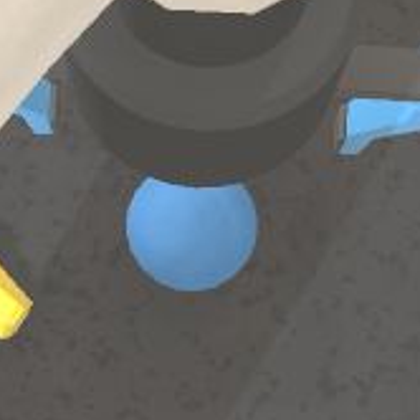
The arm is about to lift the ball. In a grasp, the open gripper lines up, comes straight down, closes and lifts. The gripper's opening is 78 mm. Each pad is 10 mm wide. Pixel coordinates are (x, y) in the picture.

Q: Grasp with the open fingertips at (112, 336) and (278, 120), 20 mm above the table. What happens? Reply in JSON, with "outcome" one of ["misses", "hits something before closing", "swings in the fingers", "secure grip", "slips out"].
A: {"outcome": "secure grip"}
